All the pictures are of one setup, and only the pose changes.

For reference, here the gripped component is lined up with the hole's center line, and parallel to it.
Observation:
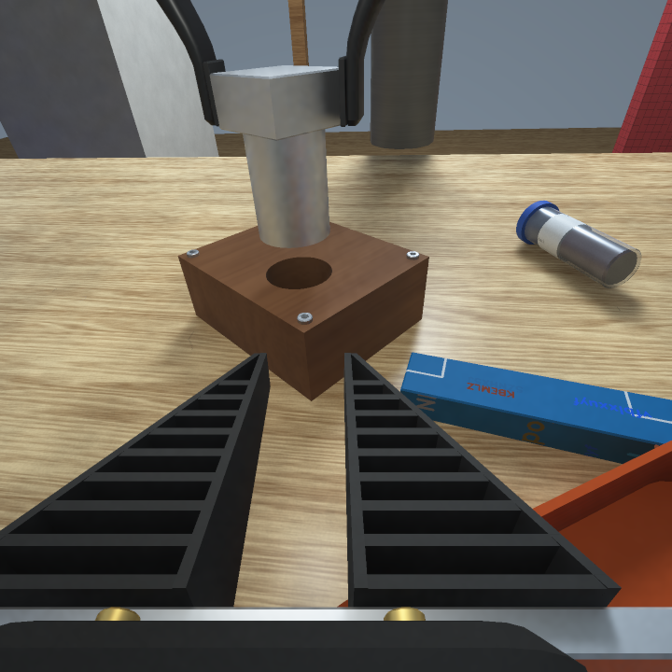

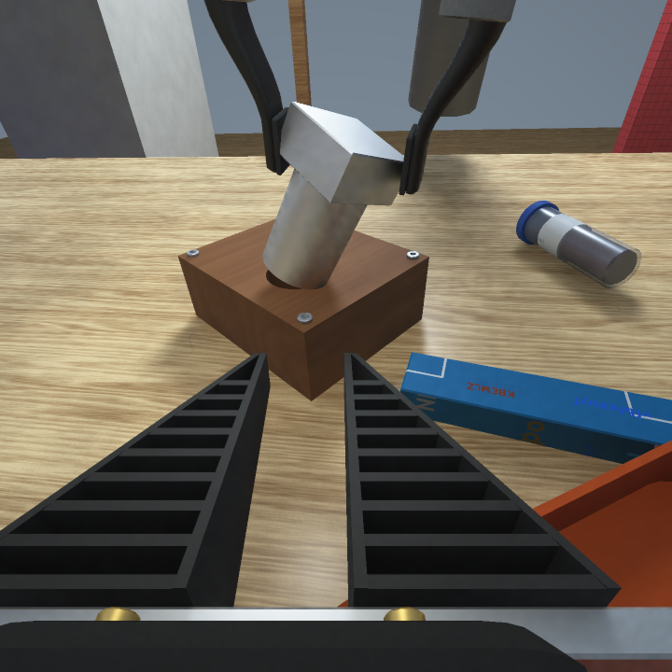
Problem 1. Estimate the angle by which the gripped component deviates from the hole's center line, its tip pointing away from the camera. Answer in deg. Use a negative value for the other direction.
+7
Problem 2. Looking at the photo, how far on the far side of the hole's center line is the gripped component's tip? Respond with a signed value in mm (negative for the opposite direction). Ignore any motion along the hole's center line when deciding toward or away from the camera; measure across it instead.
-7.2
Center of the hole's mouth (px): (299, 272)

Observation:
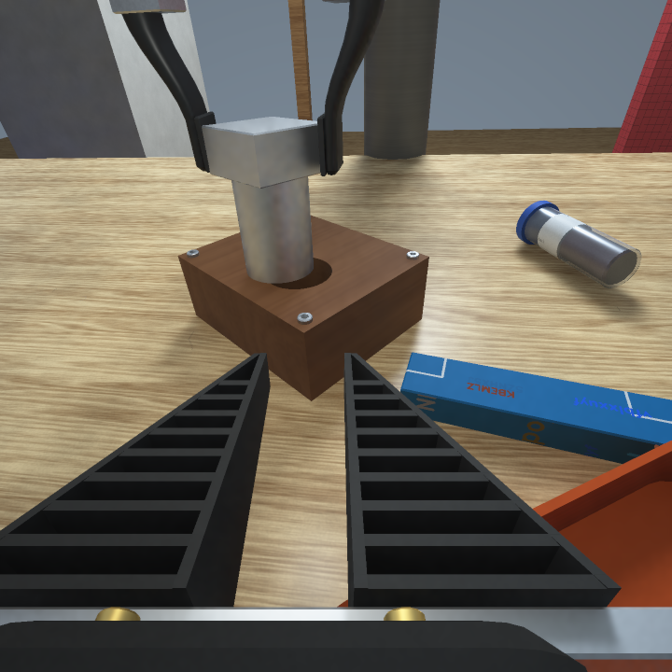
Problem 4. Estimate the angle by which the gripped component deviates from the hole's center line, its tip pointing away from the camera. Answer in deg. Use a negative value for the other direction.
-3
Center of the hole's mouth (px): (299, 272)

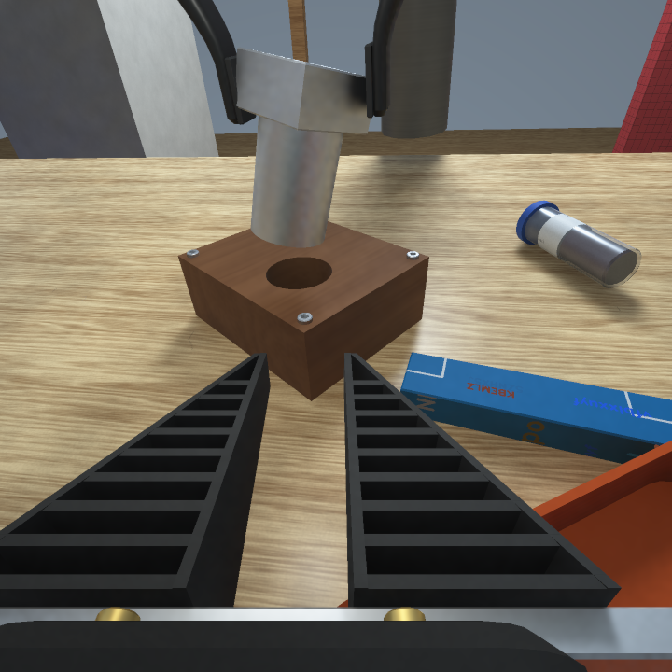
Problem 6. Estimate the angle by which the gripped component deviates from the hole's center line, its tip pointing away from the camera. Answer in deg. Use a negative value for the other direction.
-2
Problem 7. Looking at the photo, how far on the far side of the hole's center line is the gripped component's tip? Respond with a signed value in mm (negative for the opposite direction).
-7.0
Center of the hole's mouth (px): (299, 272)

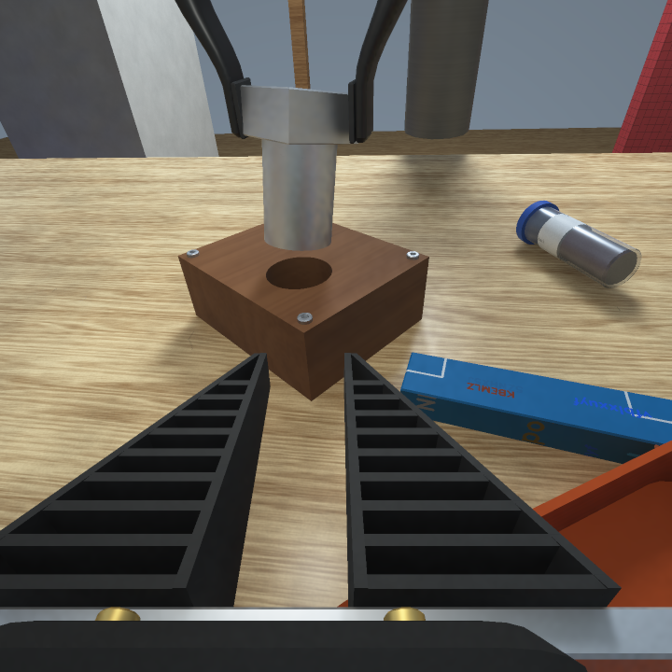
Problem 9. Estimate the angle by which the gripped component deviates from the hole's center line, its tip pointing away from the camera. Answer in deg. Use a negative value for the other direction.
-7
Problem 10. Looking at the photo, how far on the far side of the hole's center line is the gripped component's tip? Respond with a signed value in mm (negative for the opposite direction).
+6.9
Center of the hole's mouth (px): (299, 272)

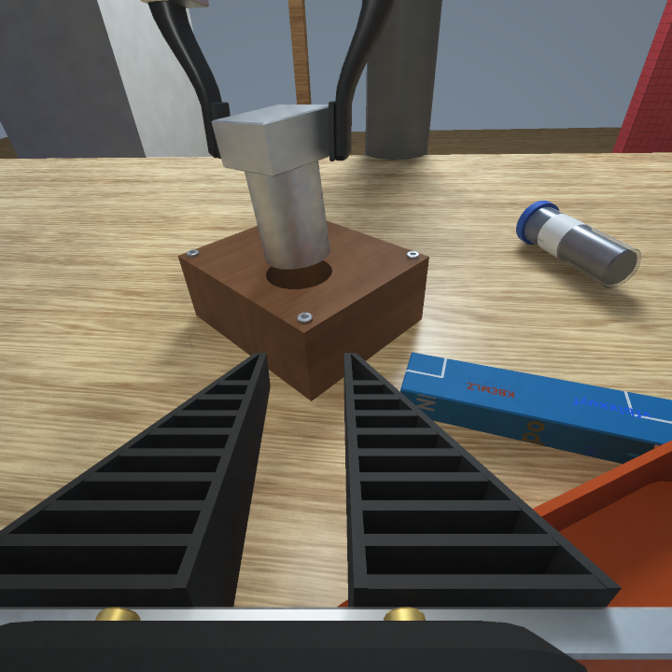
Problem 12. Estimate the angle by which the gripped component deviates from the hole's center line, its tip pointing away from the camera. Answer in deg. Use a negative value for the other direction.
-2
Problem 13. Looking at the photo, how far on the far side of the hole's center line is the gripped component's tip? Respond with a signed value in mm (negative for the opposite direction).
+7.0
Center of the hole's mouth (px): (299, 272)
